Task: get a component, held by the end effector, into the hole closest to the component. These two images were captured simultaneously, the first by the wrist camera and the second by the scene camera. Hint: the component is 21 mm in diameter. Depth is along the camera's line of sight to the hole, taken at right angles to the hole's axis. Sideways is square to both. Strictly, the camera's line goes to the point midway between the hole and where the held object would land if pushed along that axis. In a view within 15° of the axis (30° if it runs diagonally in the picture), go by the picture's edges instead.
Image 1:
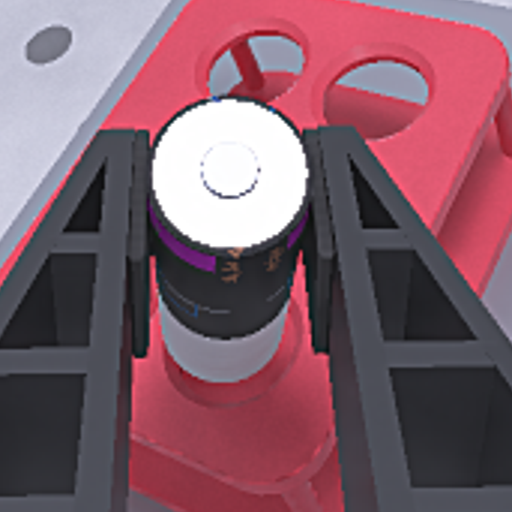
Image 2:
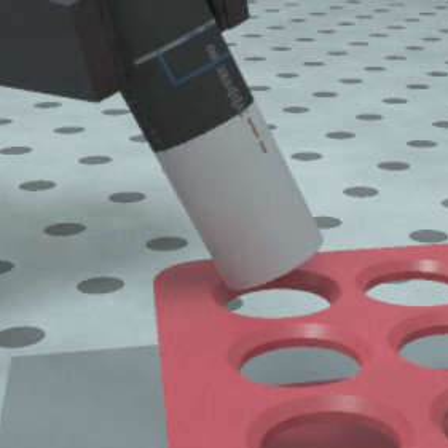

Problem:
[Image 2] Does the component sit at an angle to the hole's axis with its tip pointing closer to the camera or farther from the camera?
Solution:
closer
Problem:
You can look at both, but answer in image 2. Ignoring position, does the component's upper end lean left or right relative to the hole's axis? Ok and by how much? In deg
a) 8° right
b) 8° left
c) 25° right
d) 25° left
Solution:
d
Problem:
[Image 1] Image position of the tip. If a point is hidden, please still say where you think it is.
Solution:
(222, 319)
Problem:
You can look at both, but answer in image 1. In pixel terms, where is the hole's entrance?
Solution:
(232, 338)
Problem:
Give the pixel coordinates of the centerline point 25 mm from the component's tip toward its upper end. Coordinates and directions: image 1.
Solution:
(224, 277)
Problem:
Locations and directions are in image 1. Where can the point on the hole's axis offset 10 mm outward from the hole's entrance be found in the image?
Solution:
(214, 307)
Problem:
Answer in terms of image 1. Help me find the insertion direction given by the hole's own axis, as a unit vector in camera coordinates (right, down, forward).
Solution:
[0.30, 0.71, 0.64]
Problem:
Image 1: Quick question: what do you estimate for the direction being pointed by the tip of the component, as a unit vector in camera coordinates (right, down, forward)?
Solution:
[-0.01, 0.51, 0.86]
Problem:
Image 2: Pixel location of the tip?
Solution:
(276, 263)
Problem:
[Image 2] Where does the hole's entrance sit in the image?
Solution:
(277, 291)
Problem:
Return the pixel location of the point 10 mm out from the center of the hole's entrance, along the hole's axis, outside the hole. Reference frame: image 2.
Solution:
(275, 243)
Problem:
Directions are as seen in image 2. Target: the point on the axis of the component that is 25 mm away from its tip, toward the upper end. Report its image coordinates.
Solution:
(214, 146)
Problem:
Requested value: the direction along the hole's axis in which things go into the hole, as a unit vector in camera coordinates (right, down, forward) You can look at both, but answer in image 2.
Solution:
[-0.02, 0.89, 0.46]
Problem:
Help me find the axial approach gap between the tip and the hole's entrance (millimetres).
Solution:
6.1
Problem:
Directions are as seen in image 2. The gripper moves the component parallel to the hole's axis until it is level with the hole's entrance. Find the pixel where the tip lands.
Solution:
(277, 292)
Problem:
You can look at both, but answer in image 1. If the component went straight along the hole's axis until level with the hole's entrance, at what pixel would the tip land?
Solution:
(232, 338)
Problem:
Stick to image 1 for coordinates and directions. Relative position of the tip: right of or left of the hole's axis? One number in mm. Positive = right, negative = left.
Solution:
0.1
